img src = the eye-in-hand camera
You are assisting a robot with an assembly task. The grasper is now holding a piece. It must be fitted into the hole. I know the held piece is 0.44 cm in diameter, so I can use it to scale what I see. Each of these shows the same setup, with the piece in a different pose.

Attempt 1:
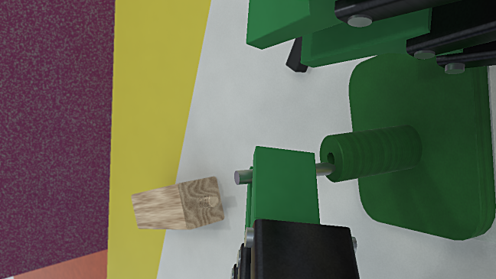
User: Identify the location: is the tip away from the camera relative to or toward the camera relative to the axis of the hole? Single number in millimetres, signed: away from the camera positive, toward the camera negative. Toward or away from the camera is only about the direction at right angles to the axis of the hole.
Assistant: -1.7
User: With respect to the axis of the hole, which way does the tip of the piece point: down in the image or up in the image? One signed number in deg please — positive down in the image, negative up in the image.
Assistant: 3
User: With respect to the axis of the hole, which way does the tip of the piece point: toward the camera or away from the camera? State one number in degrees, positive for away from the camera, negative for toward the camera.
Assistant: 6

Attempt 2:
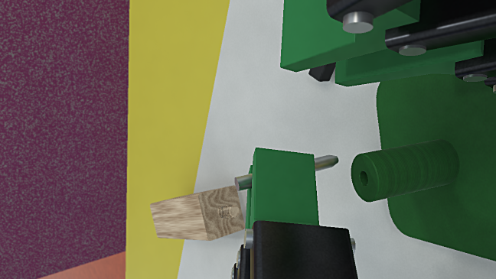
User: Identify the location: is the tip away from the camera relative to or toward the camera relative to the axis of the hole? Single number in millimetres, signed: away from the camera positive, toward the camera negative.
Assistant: 3.6
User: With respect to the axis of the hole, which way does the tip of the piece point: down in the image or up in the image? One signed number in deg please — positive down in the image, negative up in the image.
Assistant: -3
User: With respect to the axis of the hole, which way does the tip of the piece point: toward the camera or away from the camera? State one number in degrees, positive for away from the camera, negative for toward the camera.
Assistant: 1

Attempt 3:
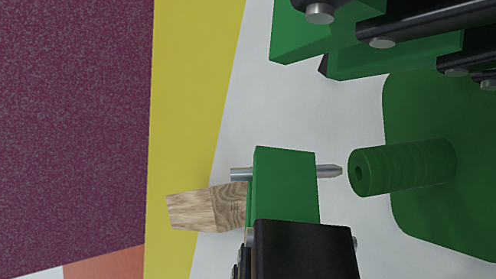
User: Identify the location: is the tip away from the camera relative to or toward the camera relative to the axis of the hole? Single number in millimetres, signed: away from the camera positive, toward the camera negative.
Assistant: -3.6
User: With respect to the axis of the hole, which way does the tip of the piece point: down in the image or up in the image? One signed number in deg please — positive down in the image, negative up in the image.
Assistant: 7
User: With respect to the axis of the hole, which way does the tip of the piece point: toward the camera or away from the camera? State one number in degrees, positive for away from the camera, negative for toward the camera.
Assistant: -12

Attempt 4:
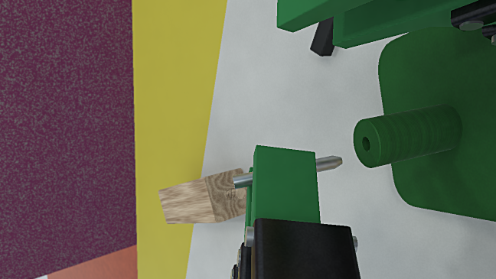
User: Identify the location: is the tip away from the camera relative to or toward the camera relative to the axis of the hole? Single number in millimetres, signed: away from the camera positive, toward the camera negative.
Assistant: -0.5
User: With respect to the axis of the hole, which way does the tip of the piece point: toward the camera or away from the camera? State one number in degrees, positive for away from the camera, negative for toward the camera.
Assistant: -10

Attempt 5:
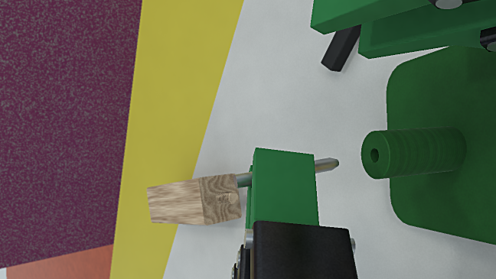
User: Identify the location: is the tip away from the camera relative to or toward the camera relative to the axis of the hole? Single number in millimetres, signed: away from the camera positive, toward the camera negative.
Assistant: 2.5
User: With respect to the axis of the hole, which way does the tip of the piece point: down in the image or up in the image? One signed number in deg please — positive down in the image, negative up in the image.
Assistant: -5
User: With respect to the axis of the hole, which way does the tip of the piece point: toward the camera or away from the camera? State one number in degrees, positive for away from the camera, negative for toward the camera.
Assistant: -2
